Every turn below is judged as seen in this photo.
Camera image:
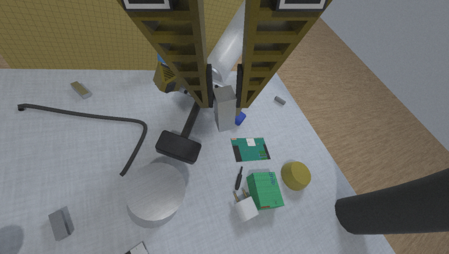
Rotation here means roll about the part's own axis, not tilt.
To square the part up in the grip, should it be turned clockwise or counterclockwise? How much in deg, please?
clockwise, 16°
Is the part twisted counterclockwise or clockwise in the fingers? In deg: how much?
counterclockwise, 16°
